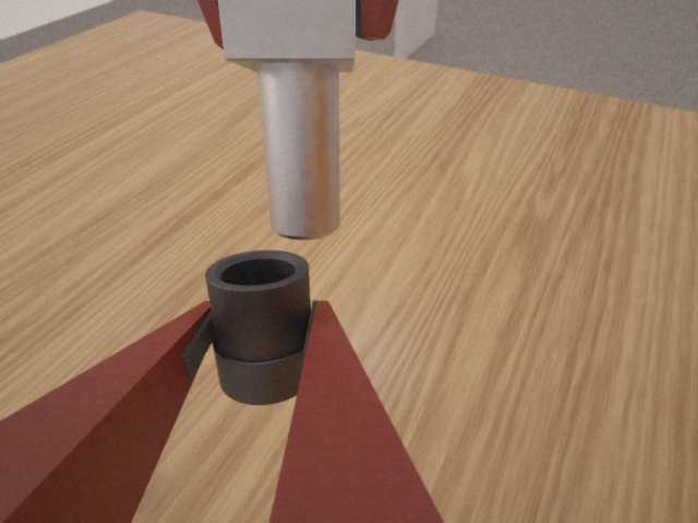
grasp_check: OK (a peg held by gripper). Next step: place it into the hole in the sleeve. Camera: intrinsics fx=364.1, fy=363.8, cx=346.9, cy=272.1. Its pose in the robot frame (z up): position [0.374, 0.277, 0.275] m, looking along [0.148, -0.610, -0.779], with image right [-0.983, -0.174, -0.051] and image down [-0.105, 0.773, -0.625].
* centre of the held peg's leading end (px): [306, 230]
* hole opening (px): [258, 267]
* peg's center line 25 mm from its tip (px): [302, 155]
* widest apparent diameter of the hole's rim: 76 px
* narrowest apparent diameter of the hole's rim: 28 px
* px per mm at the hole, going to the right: 3.0
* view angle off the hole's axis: 67.4 degrees
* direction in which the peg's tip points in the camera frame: [0.00, 0.91, 0.41]
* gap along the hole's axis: 11.1 mm
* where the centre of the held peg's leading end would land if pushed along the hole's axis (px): [307, 260]
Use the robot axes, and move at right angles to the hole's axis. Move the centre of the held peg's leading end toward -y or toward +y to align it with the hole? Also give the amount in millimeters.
8.3 mm +y
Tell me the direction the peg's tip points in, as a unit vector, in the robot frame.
[-0.03, 0.46, -0.89]
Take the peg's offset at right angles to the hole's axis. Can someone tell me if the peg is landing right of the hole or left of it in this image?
It's landing right of it.
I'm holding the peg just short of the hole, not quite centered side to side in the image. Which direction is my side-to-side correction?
Leftward.
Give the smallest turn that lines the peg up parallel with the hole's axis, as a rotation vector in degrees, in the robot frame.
[0, 0, 0]
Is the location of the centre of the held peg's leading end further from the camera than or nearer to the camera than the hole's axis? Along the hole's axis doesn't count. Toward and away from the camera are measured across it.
further
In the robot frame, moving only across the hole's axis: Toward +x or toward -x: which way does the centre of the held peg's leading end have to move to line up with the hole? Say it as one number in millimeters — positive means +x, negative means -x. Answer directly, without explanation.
14.9
